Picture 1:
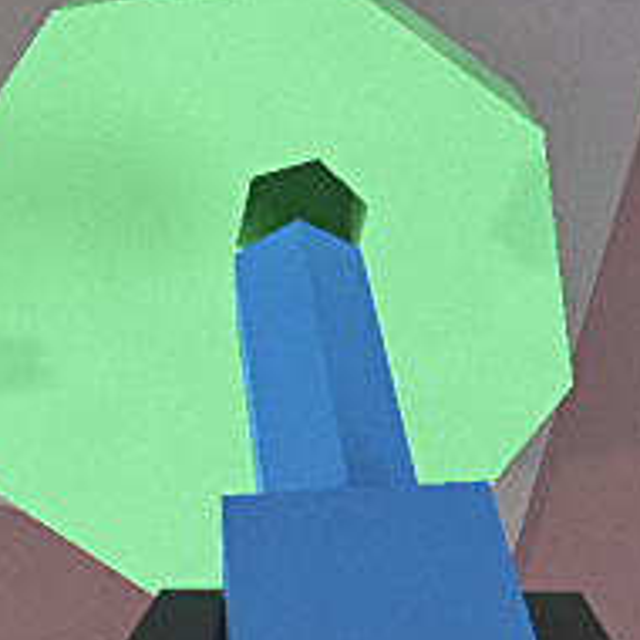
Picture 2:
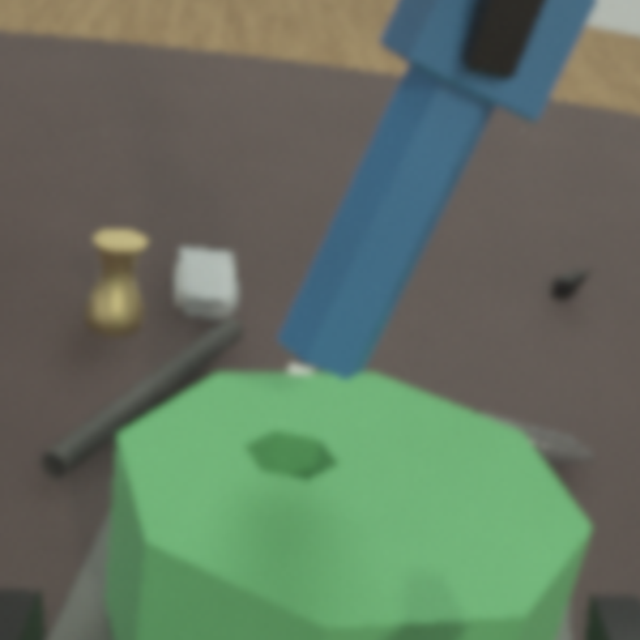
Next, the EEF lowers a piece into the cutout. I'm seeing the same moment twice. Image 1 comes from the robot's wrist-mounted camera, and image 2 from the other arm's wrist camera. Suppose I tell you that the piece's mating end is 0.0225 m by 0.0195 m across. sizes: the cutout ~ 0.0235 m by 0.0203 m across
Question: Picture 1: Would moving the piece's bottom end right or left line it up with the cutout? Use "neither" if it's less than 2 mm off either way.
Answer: neither
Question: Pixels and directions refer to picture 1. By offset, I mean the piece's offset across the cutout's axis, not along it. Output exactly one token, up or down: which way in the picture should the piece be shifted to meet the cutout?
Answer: up
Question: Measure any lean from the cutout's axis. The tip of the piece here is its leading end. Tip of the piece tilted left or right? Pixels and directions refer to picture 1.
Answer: Left
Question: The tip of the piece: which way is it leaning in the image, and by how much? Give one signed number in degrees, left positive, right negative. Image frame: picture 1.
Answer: 6°
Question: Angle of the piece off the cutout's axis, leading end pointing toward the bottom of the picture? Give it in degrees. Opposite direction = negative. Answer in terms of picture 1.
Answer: -17
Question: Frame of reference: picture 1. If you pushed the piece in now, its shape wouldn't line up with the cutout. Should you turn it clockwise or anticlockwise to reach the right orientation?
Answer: Turn it clockwise.
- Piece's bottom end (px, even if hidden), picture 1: x=297, y=280
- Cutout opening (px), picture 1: x=302, y=225
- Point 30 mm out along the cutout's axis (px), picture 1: x=298, y=268
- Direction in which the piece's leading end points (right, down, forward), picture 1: [-0.11, -0.59, 0.80]
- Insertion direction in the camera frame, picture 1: [0.00, -0.33, 0.94]
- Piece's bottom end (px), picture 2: x=319, y=357
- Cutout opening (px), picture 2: x=291, y=454
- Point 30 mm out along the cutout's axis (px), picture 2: x=309, y=344
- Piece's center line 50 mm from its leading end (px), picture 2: x=413, y=164
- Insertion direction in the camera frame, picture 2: [-0.14, 0.84, 0.53]
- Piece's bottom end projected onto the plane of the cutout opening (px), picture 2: x=302, y=456
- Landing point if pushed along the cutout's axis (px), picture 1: x=300, y=241
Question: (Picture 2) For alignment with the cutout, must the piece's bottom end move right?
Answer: No
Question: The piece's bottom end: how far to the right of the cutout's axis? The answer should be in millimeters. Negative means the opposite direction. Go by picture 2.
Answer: +2.8
